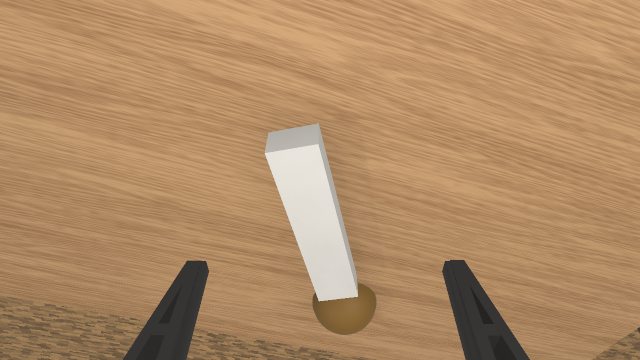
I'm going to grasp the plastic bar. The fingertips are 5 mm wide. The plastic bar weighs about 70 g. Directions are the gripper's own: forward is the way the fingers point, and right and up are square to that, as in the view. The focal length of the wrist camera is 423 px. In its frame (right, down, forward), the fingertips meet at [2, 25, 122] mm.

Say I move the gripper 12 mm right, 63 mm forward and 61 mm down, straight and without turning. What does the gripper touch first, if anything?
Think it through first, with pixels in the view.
Path of the gripper's tip: [325, 265] to [349, 243]
Height above the table: 121 mm to 58 mm
Nothing is in the way.
Answer: Nothing

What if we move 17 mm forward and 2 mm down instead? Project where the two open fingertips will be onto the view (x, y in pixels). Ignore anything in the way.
[220, 229] and [430, 229]

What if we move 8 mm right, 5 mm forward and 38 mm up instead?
[215, 149] and [498, 148]
